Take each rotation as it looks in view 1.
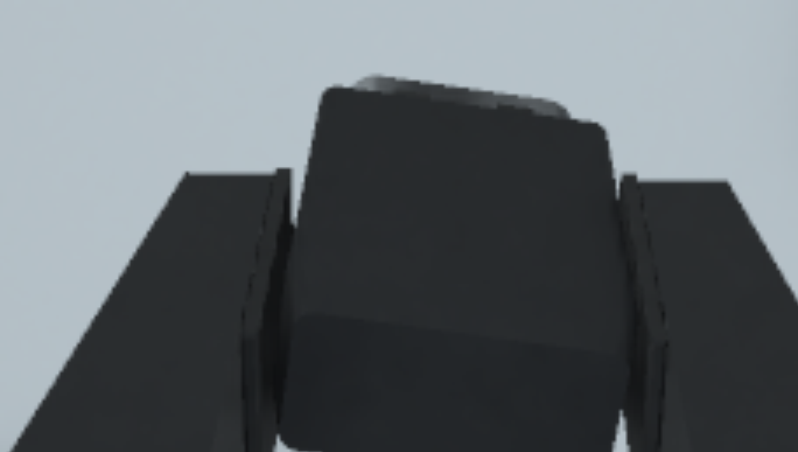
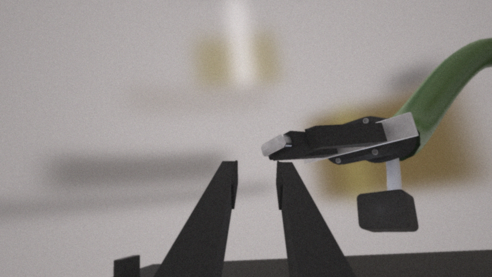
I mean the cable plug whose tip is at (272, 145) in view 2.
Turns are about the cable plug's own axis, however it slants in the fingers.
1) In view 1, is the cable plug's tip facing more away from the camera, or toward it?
away
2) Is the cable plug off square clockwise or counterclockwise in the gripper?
clockwise
